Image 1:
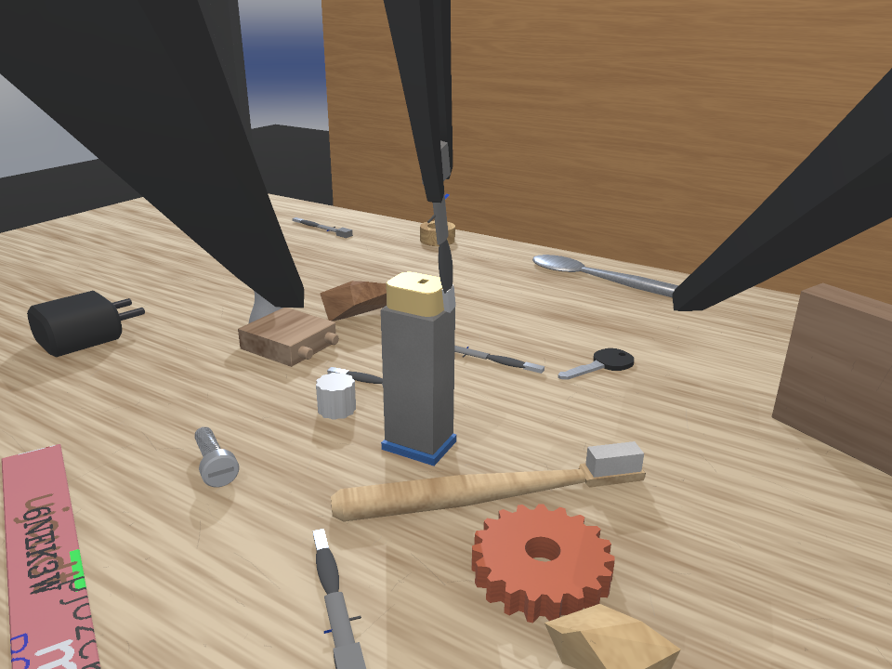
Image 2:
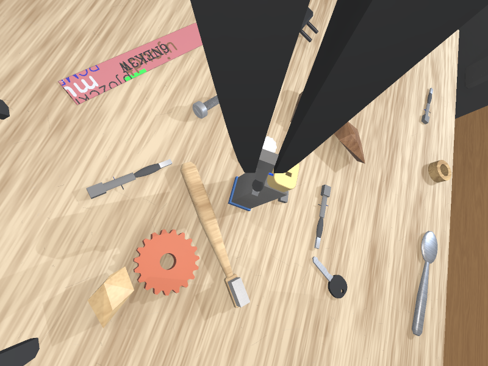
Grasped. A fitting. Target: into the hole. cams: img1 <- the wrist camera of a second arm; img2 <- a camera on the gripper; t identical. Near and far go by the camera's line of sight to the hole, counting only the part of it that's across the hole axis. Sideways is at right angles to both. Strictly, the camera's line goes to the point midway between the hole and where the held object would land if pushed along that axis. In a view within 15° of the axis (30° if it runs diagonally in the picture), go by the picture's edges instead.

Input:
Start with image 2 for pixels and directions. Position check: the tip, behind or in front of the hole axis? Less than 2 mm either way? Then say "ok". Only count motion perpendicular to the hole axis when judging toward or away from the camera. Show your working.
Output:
Image 2: tip at [255, 193], hole at [288, 174]
Image 1: tip at [450, 308], hole at [423, 281]
Let g be the gap along the axis, d the offset away from image 2's camera, and s the offset downward in image 2
s ≈ 2.2 mm
In image 2 it looks -25.0 mm out along the axis: 0.6 g + 0.8 d - 0.01 s = -25.0
In image 1 it looks -10.1 mm out along the axis: 0.93 g + 0.35 d + 0.09 s = -10.1
Solving: g = 0.9 mm, d = -31.9 mm
Final answer: in front
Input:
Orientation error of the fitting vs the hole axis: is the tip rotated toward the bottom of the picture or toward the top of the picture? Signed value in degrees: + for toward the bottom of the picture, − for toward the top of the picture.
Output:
+10
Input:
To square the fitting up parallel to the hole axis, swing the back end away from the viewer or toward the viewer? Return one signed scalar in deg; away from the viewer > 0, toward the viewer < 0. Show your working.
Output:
Tip at [255, 193]
50 mm back along its center line: [263, 169]
If it were straight, that would be at [299, 173]
The difference has a component of 26.4 px toward the viewer
At about 1.65 px/mm, that's 26.4 / 1.65 = 16.0 mm
Its back end leans asin(16.0 / 50) = 19° that way, so its tip points away from the viewer
Final answer: +19
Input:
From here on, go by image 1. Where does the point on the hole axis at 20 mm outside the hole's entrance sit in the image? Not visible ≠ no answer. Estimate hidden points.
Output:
[423, 234]
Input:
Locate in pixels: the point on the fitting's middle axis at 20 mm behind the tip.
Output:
[445, 267]
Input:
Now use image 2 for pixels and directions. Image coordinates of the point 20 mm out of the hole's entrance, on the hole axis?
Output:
[305, 165]
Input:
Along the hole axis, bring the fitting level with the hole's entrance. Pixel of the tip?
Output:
[254, 193]
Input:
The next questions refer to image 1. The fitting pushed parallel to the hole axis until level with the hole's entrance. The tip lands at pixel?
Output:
[450, 311]
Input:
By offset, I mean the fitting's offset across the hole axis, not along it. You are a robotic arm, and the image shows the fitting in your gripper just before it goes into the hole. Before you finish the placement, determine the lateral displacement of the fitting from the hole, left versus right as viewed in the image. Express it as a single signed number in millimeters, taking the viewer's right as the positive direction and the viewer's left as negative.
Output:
+10.4 mm
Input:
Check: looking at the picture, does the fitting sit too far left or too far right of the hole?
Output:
Too far right
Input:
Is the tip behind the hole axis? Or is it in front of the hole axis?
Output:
in front
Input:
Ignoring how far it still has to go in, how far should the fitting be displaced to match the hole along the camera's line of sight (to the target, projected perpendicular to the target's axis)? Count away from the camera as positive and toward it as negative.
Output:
+30.2 mm
